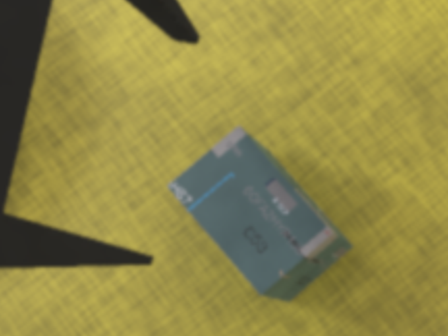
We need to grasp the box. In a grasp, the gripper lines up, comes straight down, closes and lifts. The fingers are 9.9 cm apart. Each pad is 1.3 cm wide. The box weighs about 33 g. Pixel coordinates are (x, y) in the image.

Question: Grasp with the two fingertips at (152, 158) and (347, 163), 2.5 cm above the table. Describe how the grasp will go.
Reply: It slips out as the fingers close.
